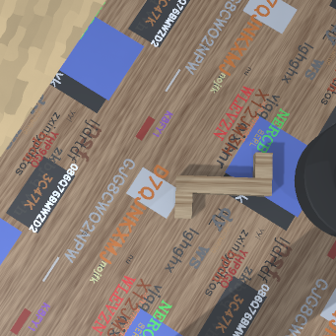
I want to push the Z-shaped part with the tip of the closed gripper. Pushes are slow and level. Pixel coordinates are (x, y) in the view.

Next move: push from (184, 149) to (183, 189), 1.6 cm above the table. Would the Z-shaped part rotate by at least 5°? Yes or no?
Yes
